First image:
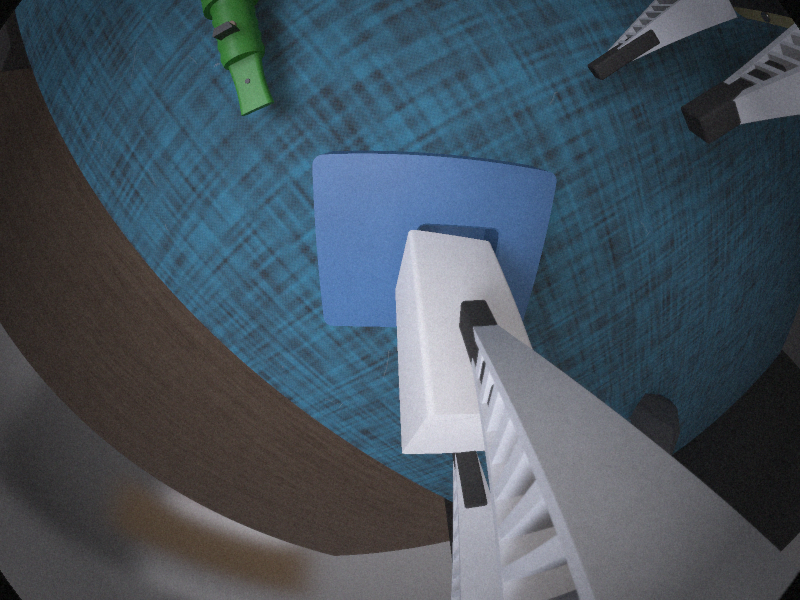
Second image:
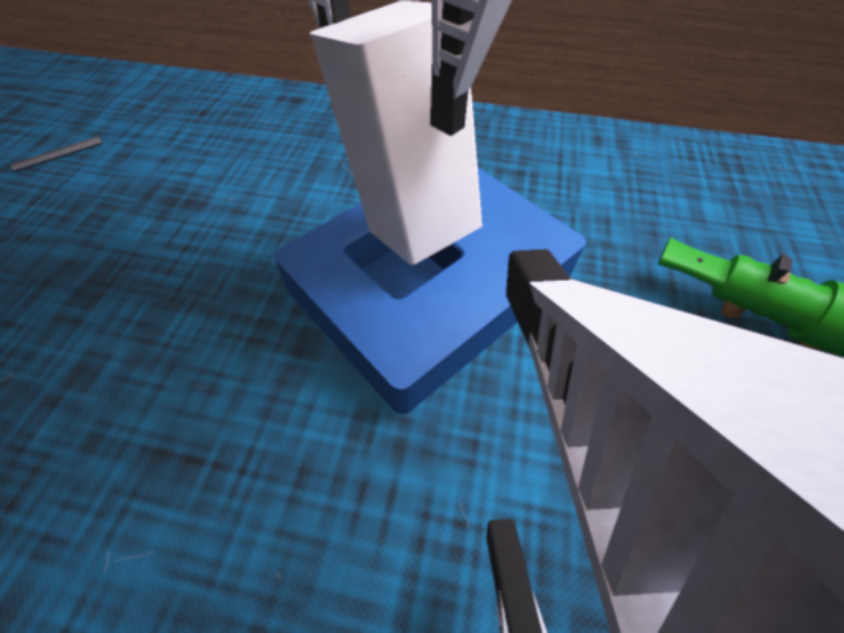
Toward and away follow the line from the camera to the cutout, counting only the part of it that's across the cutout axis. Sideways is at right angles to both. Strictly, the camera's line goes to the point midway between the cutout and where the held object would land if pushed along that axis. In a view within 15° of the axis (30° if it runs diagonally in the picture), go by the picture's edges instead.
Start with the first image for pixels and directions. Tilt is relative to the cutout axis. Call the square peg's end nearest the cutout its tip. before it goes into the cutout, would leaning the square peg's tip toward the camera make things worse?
yes

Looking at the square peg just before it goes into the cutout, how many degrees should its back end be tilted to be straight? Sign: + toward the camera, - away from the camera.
+13.4°

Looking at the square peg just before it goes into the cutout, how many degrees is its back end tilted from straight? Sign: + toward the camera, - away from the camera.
-13.4°

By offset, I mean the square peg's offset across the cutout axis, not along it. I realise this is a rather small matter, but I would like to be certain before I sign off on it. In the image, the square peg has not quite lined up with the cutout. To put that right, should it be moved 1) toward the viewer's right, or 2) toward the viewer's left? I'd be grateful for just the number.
1

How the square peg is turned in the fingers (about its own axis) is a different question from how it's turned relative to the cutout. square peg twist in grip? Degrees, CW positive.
+11.7°

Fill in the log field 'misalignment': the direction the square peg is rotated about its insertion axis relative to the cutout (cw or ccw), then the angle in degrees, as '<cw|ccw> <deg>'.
cw 6.9

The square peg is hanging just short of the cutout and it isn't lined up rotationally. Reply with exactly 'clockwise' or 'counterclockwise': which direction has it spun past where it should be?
clockwise

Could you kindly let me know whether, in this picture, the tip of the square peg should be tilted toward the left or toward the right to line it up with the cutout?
The tip should be tilted toward the left.

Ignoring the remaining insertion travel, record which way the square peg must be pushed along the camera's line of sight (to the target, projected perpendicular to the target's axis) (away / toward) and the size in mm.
Away, 6.7 mm

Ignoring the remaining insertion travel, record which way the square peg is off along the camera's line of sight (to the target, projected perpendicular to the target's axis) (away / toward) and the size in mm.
Toward, 6.7 mm

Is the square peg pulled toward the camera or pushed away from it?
pulled
